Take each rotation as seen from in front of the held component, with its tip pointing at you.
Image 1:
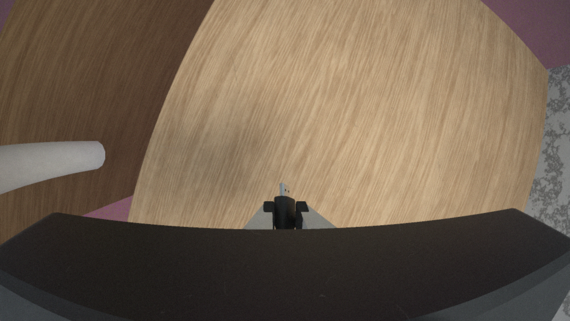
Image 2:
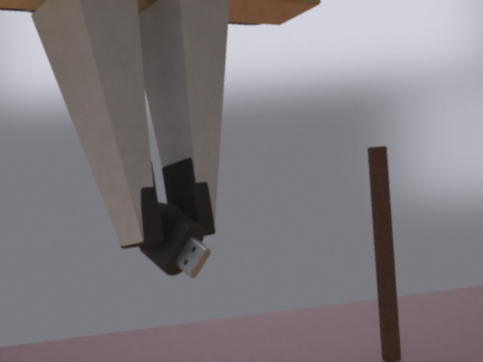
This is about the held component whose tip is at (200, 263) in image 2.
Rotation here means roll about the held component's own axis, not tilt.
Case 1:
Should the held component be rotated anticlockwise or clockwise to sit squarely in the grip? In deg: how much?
anticlockwise, 29°
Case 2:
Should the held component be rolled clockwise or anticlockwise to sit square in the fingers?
anticlockwise
